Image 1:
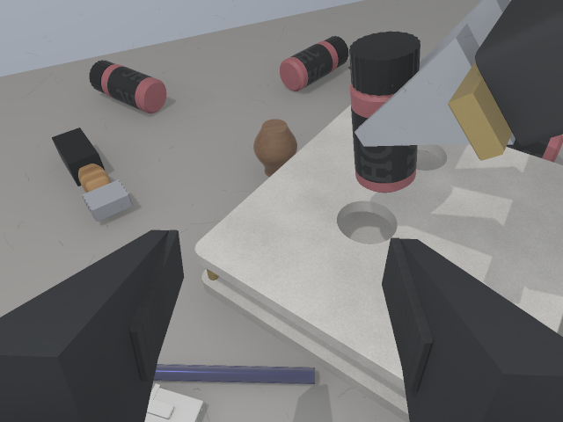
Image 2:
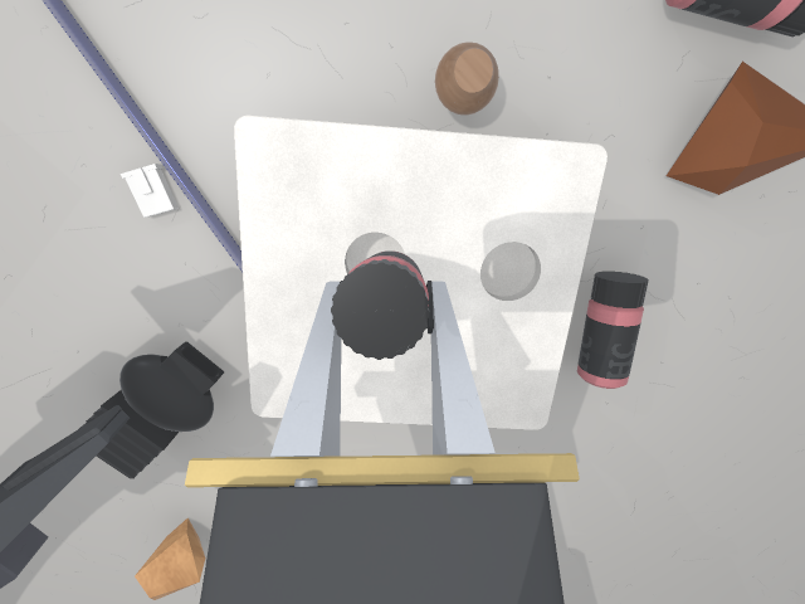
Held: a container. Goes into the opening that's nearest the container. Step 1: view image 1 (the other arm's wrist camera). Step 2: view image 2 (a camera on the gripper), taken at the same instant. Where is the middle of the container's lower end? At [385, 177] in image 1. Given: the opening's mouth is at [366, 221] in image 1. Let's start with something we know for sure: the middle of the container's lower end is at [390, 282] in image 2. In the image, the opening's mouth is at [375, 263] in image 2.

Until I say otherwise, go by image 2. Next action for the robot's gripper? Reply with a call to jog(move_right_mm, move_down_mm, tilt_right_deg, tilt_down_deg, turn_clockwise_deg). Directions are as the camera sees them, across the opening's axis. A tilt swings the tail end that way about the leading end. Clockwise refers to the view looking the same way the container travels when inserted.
jog(-6.4, -2.5, 2, 9, 0)
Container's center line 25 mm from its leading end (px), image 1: [384, 124]
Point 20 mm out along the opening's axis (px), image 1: [372, 187]
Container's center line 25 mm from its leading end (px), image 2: [387, 292]
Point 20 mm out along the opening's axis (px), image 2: [373, 275]
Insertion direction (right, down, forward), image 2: [-0.02, -0.32, 0.95]
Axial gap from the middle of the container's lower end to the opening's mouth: 22.0 mm
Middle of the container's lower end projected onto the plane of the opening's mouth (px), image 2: [390, 269]
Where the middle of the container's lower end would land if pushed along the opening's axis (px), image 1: [377, 214]
